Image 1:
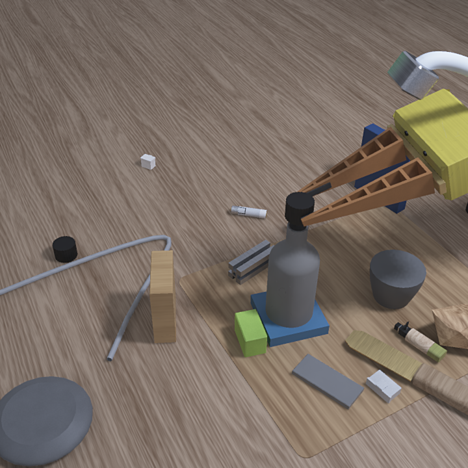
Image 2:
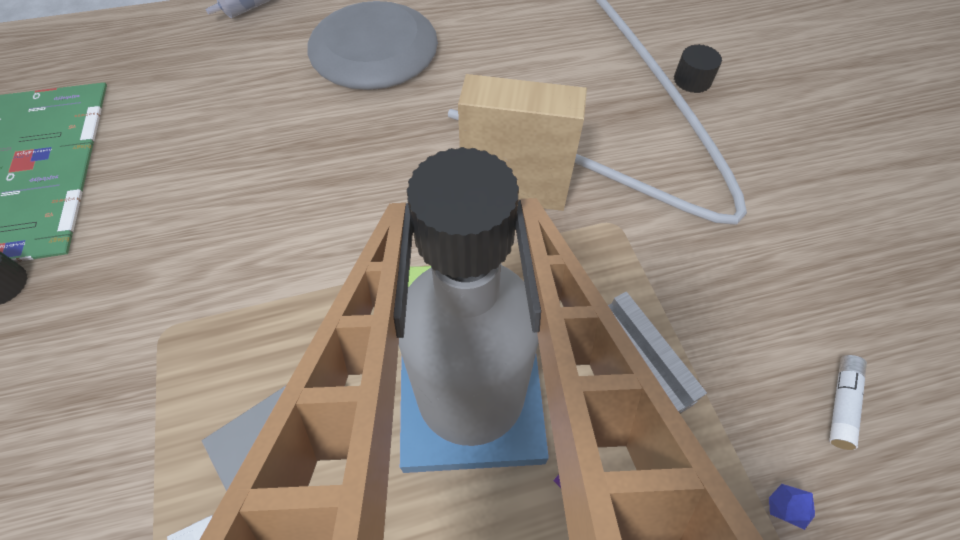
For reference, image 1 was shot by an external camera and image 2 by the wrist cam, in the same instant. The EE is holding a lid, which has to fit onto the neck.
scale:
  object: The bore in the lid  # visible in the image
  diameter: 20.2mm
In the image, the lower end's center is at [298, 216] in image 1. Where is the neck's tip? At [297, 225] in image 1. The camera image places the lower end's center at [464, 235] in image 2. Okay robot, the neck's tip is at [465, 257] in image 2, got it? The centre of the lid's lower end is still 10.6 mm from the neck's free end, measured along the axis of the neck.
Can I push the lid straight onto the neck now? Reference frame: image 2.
Yes. It's lined up and straight, so guide it straight on.
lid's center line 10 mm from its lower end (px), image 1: [299, 207]
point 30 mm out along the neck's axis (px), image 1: [300, 199]
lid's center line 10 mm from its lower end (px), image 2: [463, 211]
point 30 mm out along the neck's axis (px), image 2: [463, 186]
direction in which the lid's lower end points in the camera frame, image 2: [0.00, 0.51, 0.86]
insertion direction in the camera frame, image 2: [0.00, 0.51, 0.86]
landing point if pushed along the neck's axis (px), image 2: [465, 257]
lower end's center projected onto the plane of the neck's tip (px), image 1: [297, 225]
